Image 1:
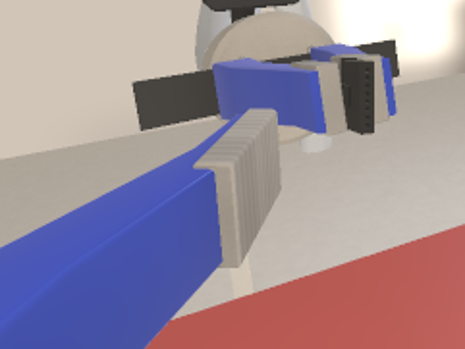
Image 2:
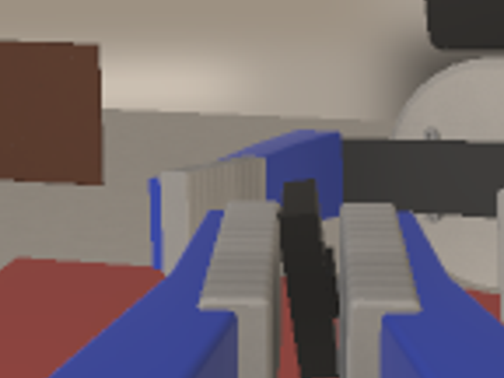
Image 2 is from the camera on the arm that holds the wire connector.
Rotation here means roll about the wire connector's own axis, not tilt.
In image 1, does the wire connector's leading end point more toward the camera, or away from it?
toward

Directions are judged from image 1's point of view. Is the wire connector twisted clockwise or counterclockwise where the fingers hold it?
clockwise

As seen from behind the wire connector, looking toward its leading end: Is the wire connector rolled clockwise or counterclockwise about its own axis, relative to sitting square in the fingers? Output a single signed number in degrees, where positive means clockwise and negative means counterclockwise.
-8

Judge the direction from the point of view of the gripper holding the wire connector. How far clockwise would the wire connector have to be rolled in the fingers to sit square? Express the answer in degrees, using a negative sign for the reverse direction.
+8

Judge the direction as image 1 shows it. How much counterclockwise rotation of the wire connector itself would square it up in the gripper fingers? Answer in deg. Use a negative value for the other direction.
+8
